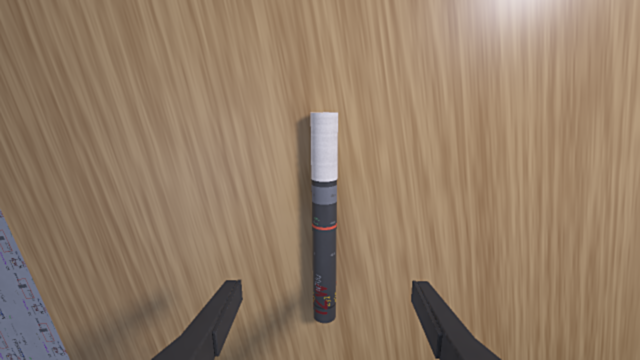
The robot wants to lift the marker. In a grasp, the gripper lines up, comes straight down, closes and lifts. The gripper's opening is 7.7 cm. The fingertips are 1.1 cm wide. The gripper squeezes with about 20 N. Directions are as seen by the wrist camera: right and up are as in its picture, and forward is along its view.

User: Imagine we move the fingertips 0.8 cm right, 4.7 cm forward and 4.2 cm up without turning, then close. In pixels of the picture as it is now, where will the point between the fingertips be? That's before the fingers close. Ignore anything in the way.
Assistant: [337, 193]

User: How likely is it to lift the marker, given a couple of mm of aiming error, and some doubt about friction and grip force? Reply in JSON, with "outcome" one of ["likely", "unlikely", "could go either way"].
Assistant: {"outcome": "unlikely"}
